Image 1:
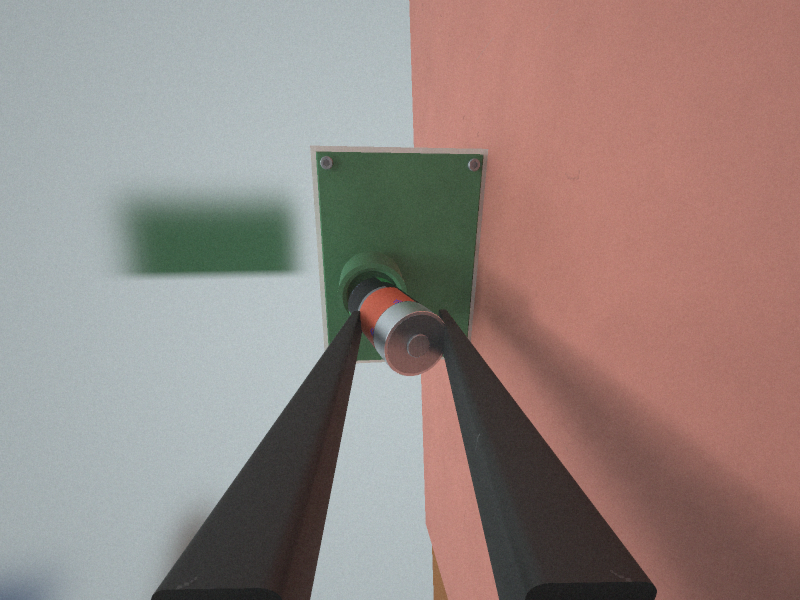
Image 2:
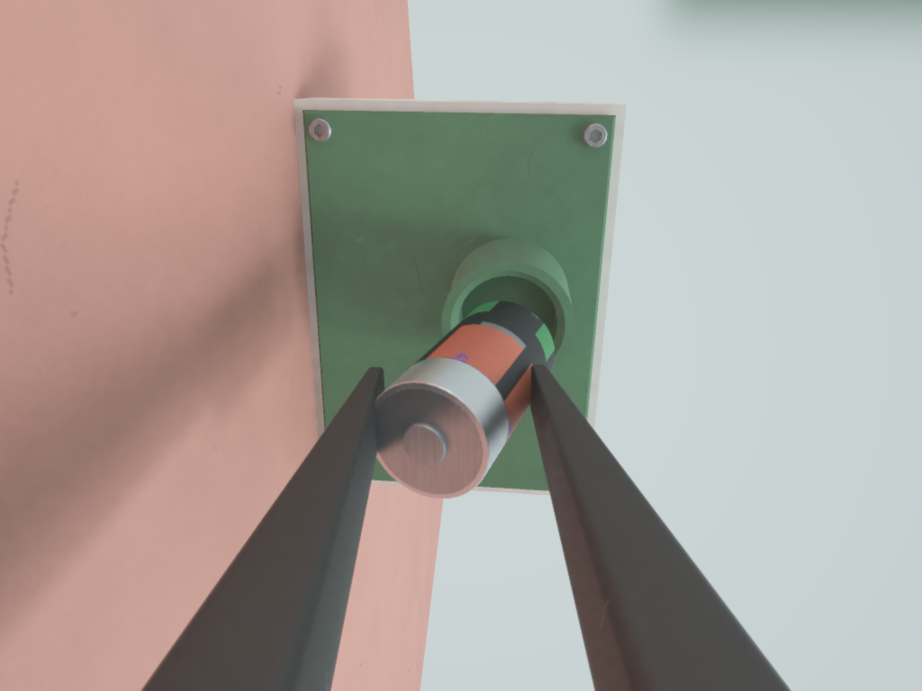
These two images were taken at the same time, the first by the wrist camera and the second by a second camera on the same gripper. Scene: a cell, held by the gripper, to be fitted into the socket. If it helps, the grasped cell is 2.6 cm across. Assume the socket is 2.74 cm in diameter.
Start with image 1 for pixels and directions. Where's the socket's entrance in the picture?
(372, 297)

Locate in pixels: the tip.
(373, 303)

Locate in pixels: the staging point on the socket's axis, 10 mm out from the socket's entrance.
(373, 304)

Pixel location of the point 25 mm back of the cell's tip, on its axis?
(392, 320)

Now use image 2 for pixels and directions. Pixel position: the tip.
(505, 348)

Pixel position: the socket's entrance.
(507, 326)

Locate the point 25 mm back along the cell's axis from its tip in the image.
(471, 389)

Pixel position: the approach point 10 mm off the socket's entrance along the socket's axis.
(506, 339)

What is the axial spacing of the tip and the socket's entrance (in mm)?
12.6

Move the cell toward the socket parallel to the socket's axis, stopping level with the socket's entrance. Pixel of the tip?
(507, 331)

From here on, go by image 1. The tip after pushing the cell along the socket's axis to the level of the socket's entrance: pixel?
(372, 294)

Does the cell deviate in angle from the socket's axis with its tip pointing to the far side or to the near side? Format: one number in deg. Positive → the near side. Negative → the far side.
0

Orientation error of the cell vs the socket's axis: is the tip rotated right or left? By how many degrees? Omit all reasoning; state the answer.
17° left

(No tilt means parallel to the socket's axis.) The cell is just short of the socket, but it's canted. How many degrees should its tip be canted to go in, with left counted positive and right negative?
-17°

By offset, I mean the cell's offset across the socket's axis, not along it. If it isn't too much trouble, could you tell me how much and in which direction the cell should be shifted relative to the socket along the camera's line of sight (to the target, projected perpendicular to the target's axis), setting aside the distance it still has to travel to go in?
1.5 mm away from the camera

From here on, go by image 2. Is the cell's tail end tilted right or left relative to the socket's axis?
Left

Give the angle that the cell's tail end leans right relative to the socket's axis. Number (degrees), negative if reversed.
-17

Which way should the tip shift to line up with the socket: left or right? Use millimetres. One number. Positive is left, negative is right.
0.0

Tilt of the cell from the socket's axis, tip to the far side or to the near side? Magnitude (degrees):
2° to the near side

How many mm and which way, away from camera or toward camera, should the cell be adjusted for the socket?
1.6 mm toward the camera.
